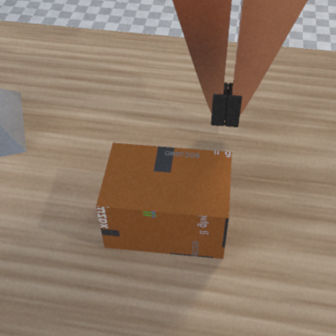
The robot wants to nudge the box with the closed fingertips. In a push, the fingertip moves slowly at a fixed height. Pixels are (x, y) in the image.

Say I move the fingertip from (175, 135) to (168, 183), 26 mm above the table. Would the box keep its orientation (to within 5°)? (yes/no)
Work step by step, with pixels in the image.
In the image, it goes mostly down.
The center of mass is at (167, 200). Projected to the push's height, it's at (167, 190).
The push's line passes through the center of mass.
Pushing down, through the center of mass, slides it with almost no turn.
Answer: yes
